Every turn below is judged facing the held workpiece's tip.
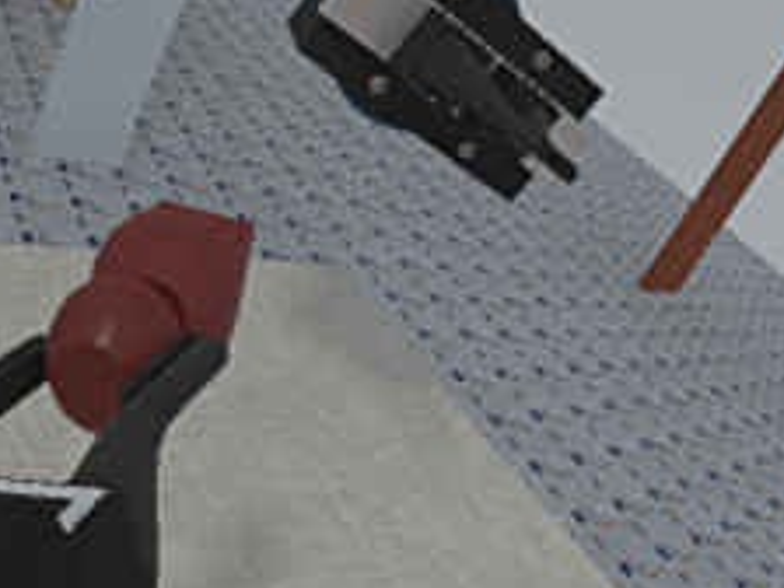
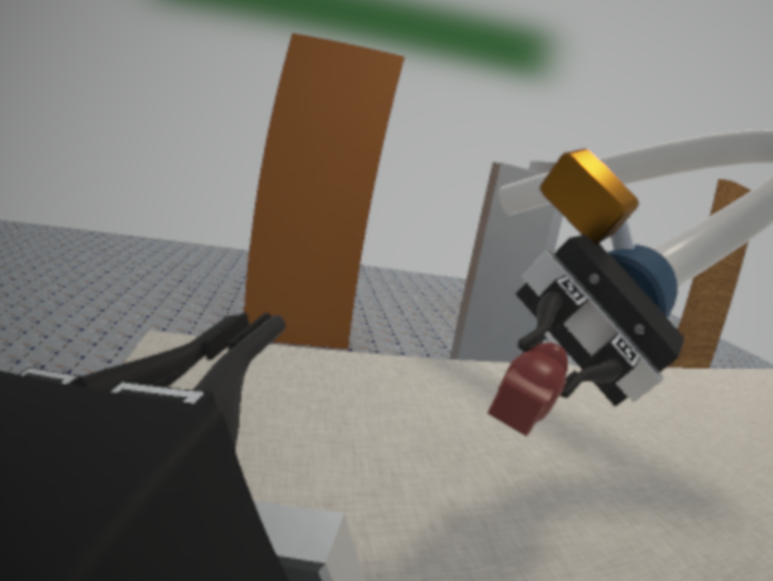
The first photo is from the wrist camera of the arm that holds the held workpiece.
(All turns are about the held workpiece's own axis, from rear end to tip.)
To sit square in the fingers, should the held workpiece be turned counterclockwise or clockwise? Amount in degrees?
Clockwise, 19 degrees
